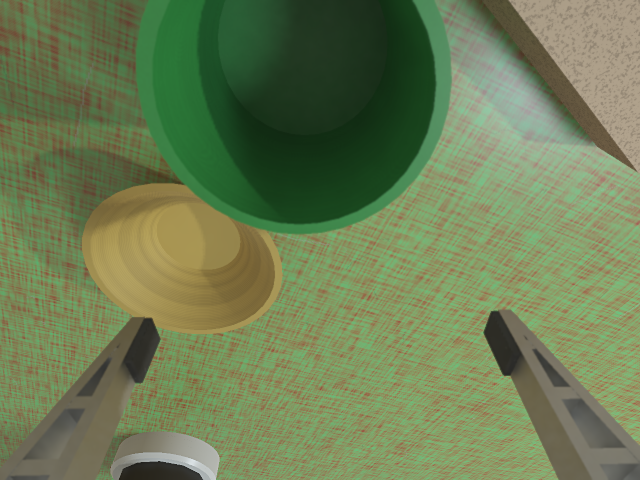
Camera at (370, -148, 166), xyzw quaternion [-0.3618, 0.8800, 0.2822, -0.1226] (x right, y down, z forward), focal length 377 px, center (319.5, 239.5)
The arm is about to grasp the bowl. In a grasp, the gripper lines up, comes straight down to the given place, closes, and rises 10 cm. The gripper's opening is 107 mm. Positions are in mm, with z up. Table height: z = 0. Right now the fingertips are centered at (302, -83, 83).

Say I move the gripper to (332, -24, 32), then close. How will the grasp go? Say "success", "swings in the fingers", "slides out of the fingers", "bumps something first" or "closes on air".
closes on air

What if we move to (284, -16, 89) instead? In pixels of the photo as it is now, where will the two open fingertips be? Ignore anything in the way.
(105, 440) and (370, 434)

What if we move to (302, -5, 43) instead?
(100, 342) and (317, 337)

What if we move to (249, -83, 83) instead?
(280, 392) and (558, 387)

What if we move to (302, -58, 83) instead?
(119, 362) and (423, 356)
